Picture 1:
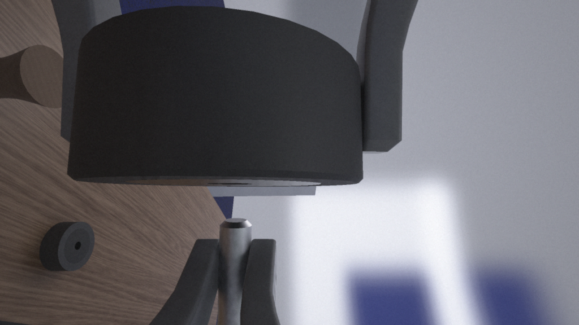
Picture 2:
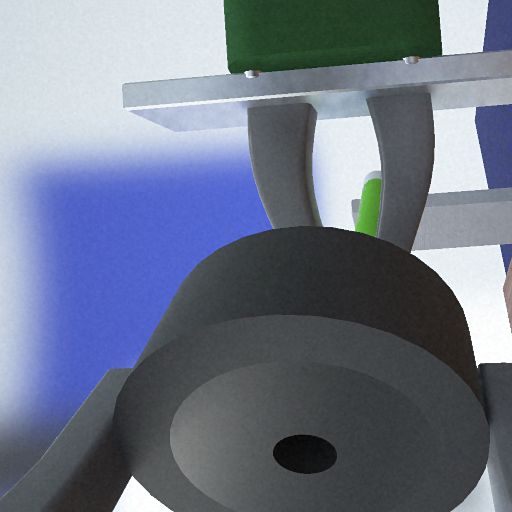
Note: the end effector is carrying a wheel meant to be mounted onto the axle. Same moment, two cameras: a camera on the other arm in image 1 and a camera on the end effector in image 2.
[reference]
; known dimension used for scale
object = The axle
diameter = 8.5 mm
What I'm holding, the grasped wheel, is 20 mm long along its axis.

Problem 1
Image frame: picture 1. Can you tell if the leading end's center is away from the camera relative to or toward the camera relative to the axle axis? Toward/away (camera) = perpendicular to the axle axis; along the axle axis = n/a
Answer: Toward
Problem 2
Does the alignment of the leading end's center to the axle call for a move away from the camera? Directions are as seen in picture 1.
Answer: Yes
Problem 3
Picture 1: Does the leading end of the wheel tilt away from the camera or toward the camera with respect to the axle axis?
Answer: Toward
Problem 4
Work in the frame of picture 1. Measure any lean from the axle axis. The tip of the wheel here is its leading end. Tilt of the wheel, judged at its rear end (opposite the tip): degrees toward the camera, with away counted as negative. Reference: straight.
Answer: -6°
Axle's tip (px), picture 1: (235, 220)
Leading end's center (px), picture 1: (229, 183)
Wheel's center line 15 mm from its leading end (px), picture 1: (231, 110)
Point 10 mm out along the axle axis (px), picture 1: (236, 182)
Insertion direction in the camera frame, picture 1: [-0.02, 1.00, -0.02]
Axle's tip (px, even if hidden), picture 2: (354, 388)
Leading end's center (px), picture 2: (321, 349)
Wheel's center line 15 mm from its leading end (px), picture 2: (309, 425)
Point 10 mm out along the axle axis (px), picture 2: (349, 427)
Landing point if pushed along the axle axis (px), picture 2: (329, 311)
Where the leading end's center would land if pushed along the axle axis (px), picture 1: (228, 239)
